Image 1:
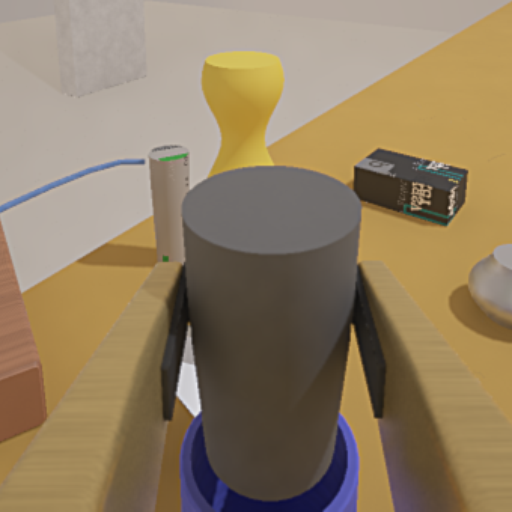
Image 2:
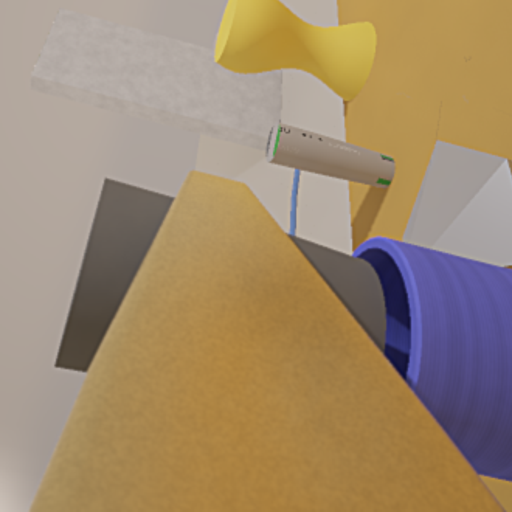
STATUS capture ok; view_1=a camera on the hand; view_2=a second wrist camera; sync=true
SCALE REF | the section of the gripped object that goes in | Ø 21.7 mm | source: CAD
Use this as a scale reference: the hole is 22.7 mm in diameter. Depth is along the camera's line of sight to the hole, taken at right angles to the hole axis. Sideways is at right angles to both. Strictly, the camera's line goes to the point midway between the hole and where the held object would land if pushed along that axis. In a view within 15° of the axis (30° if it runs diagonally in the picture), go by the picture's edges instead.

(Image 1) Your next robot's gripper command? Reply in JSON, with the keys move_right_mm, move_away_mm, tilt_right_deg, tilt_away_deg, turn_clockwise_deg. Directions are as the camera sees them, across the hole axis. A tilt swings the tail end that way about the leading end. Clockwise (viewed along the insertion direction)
{"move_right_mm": -0.1, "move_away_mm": 0.0, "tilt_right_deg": 0, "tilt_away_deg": 0, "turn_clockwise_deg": 0}
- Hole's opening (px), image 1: [269, 448]
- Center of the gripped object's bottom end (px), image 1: [270, 437]
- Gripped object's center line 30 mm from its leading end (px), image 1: [271, 251]
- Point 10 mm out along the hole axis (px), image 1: [269, 391]
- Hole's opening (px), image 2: [366, 334]
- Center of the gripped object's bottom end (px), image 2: [351, 330]
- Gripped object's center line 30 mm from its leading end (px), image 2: [134, 279]
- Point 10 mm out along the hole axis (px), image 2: [295, 317]
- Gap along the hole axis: 2.1 mm
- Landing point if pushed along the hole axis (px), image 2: [366, 333]
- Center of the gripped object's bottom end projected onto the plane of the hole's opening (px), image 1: [269, 448]

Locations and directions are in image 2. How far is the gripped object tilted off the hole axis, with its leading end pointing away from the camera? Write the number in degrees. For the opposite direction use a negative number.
0

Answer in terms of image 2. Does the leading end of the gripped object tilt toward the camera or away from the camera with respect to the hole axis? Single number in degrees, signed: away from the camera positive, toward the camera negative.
0
